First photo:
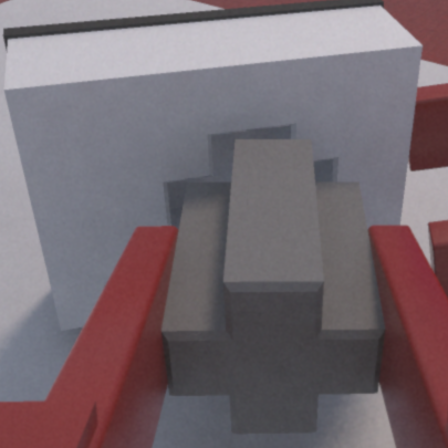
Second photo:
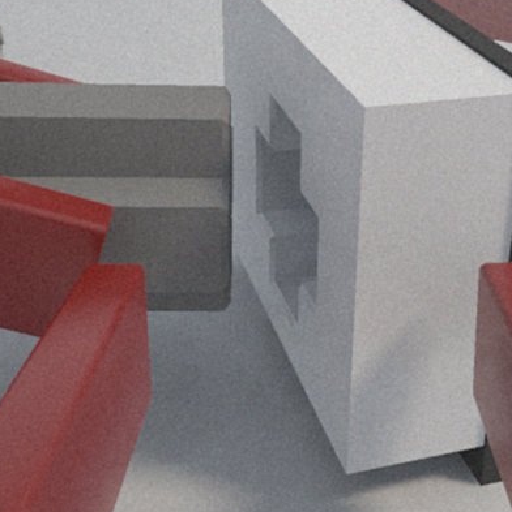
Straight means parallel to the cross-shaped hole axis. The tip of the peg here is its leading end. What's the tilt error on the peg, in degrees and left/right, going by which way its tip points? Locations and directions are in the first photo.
14° right
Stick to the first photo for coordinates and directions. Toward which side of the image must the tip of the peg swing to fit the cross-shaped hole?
Left
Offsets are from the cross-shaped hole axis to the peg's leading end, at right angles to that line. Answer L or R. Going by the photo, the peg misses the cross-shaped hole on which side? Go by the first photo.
R
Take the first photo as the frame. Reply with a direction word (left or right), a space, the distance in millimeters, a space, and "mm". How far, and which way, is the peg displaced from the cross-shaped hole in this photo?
right 3.9 mm
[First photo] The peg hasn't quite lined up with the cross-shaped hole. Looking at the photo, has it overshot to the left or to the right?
It has overshot to the right.
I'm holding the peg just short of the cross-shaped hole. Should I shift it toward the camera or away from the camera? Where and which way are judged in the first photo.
I should shift it away from the camera.
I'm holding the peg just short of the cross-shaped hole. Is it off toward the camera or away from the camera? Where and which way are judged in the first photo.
It's off toward the camera.
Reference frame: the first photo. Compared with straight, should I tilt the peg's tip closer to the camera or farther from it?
Closer to the camera.
